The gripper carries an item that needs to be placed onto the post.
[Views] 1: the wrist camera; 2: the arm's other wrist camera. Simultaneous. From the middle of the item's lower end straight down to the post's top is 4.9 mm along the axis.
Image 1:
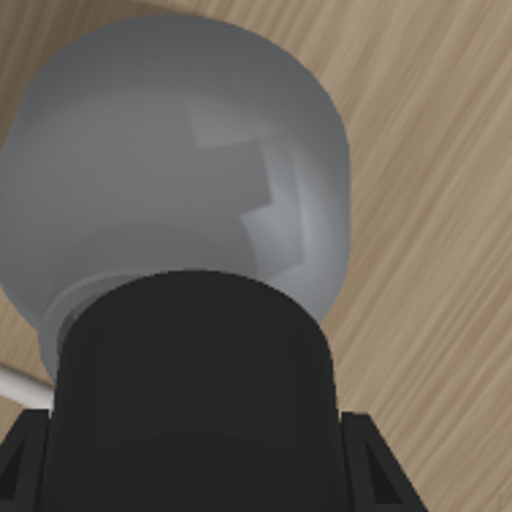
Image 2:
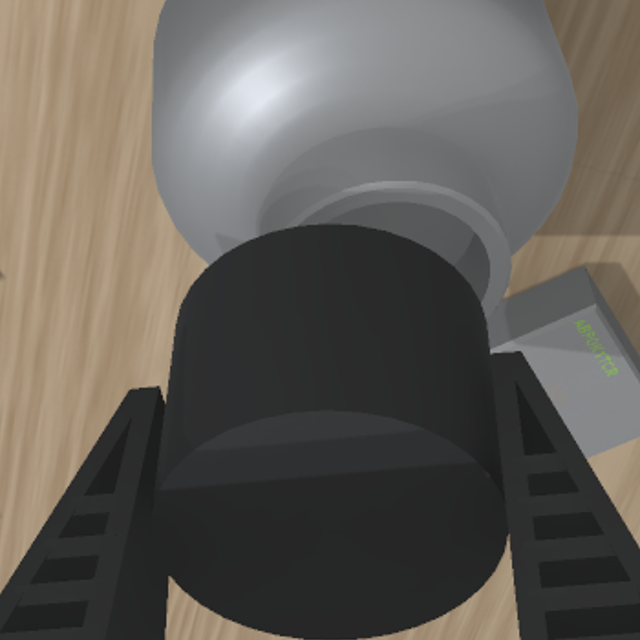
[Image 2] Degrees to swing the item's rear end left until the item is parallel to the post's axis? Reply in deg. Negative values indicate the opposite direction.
-5
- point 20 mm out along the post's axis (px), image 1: (120, 480)
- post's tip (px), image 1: (143, 355)
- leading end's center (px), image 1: (195, 373)
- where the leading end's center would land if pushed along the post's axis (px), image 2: (327, 307)
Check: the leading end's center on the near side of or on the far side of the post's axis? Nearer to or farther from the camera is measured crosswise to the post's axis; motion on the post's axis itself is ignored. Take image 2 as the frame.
far side
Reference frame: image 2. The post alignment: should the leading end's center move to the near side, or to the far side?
near side
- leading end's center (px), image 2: (331, 340)
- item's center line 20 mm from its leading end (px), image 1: (194, 508)
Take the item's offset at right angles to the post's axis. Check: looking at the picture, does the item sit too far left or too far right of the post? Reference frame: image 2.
Too far left
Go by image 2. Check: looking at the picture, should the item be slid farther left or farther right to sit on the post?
Farther right
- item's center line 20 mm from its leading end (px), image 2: (330, 495)
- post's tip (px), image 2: (388, 281)
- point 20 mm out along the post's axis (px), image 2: (412, 426)
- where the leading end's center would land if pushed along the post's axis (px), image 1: (199, 344)
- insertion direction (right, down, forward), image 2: [-0.08, -0.58, 0.81]
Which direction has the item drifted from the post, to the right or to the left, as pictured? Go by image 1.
It has drifted to the right.
